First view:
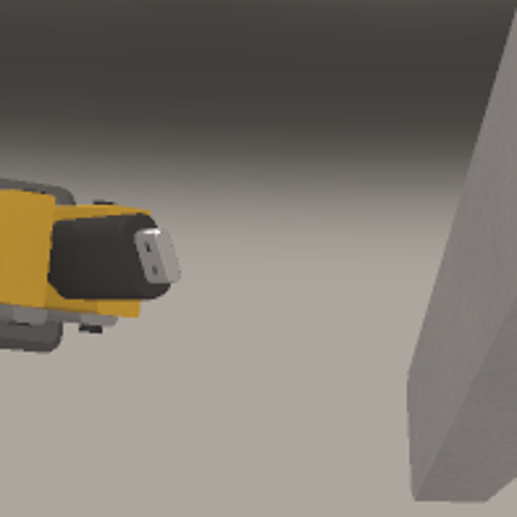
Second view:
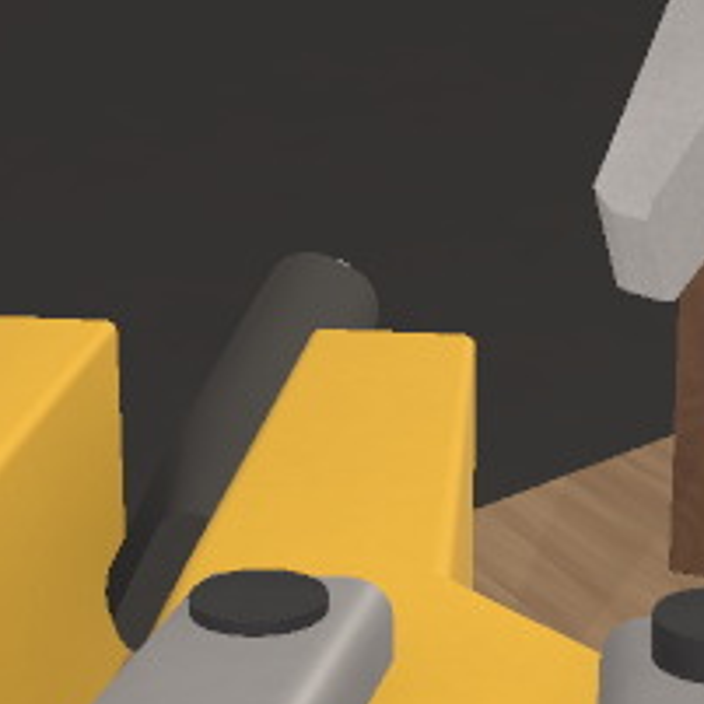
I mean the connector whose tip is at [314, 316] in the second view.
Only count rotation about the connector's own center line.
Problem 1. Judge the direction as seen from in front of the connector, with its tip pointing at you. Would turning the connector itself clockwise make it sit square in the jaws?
Yes
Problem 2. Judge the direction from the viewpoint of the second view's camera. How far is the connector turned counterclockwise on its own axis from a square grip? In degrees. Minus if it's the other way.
-26
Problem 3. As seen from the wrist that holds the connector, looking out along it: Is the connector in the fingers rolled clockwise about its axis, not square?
Yes
